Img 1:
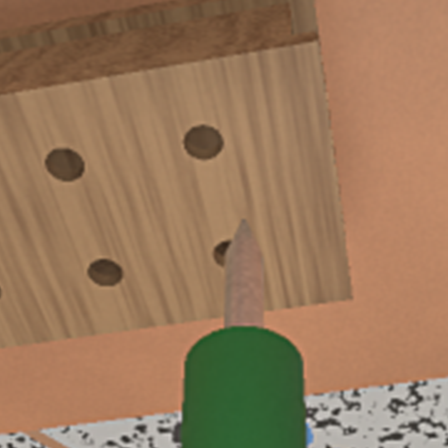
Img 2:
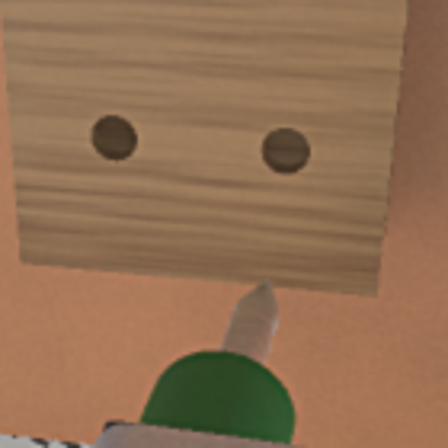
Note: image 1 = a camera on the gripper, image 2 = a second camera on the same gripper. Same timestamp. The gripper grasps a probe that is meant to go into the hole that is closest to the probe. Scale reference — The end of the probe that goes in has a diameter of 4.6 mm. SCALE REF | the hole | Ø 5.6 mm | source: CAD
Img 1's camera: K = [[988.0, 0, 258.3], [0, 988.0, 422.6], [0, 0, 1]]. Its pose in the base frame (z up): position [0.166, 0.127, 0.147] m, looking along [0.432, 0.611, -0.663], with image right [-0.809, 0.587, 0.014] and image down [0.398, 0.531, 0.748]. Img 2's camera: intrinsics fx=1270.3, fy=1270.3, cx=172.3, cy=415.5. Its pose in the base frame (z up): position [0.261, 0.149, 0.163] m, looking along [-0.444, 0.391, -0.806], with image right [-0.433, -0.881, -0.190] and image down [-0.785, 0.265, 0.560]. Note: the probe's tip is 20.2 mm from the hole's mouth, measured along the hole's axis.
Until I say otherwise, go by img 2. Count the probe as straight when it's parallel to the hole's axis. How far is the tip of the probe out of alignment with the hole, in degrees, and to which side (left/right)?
2 degrees, right

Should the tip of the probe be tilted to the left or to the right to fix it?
The tip should be tilted to the left.

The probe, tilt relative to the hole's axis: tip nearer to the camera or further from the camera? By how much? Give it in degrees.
0°

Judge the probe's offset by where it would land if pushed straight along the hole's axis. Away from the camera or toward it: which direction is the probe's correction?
Toward the camera.

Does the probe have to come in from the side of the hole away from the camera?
Yes
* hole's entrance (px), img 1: [203, 142]
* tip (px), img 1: [244, 221]
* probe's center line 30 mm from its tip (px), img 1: [243, 404]
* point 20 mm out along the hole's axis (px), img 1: [199, 232]
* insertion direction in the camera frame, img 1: [-0.01, -0.75, 0.66]
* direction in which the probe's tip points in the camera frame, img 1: [-0.01, -0.77, 0.64]
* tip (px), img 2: [267, 281]
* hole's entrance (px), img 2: [285, 151]
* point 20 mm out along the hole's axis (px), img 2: [262, 229]
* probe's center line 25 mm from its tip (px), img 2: [222, 414]
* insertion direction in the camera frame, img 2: [0.19, -0.56, 0.81]
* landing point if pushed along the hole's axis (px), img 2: [290, 198]
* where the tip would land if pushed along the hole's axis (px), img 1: [243, 130]
